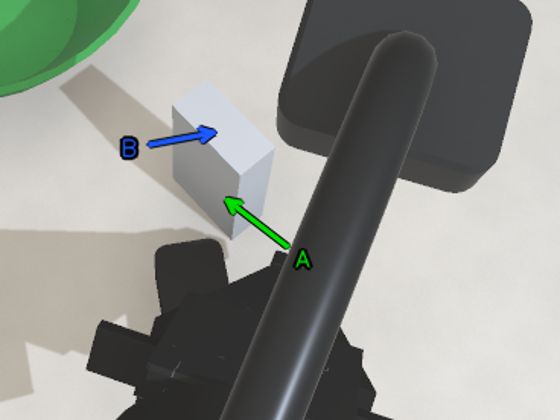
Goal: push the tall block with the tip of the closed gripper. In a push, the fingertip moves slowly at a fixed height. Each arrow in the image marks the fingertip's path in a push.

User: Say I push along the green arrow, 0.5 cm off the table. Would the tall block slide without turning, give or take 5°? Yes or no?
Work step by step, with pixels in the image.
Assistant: The push goes from [287, 246] to [227, 200].
In the image, it goes mostly left.
The center of mass is at [219, 163]. Projected to the push's height, it's at [217, 192].
The push's line passes through the center of mass.
Pushing left, through the center of mass, slides it with almost no turn.
Answer: Yes
